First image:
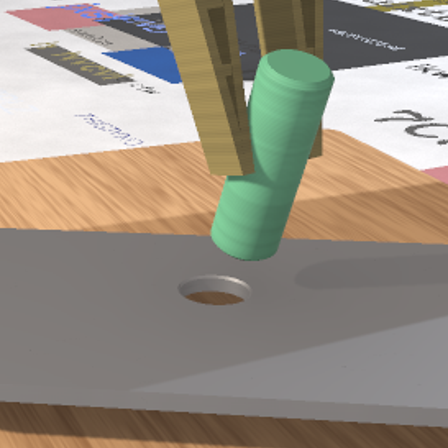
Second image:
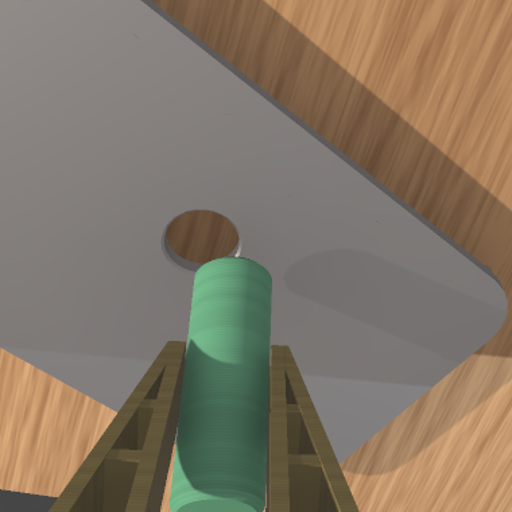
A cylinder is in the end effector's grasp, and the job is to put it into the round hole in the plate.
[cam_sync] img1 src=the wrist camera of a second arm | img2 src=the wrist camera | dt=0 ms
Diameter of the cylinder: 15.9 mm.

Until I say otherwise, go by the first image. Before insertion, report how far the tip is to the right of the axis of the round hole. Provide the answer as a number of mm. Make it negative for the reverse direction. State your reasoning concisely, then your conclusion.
Tip at [243, 242], round hole at [214, 289]
Gap along the axis ≈ 10.5 mm
Pushed straight in, it lands at [240, 284]
Its miss has a component of 25.7 px to the right
Scale that way ≈ 4.32 px/mm
Offset = 25.7 / 4.32 = 5.9 mm
Answer: 5.9

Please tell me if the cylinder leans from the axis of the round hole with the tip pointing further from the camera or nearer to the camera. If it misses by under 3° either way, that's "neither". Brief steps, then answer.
If it were straight, the cylinder would be seen about 69° from end-on
It's seen about 54° from end-on
Its rear end leans 69 - 54 = 15° nearer to the camera, so its tip points further from the camera
Answer: further

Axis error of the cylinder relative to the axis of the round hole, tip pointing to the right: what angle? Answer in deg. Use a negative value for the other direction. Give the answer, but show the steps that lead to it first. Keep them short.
Tip at [243, 242]
30 mm back along its center line: [276, 136]
If it were straight, that would be at [249, 118]
The difference has a component of 26.7 px to the right
At about 4.62 px/mm, that's 26.7 / 4.62 = 5.8 mm
Its rear end leans asin(5.8 / 30) = 11° that way, so its tip points to the left
Answer: -11

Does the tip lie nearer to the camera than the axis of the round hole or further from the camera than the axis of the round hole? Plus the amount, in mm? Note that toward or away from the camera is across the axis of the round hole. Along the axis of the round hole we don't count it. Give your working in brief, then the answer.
The first image: tip at [243, 242], round hole at [214, 289]
The second image: tip at [233, 275], round hole at [201, 243]
Let g be the gap along the axis, d the offset away from the first image's camera, and s the offset to the right in the first image
s ≈ 6.0 mm
In the first image it looks 11.2 mm out along the axis: 0.92 g + 0.4 d = 11.2
In the second image it looks 5.9 mm out along the axis: 0.56 g - 0.67 d + 0.48 s = 5.9
Solving: g = 10.4 mm, d = 4.2 mm
Answer: further, 4.2 mm

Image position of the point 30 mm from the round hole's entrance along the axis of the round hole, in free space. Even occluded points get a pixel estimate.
[220, 167]

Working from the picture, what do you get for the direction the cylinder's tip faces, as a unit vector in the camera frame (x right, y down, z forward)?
[-0.12, 0.78, 0.61]

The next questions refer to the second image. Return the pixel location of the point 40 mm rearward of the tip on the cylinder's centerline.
[220, 467]

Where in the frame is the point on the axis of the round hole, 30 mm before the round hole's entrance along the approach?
[191, 335]

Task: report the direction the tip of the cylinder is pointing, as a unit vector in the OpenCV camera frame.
[-0.03, -0.72, 0.69]

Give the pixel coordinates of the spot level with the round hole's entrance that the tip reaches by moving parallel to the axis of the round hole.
[235, 246]
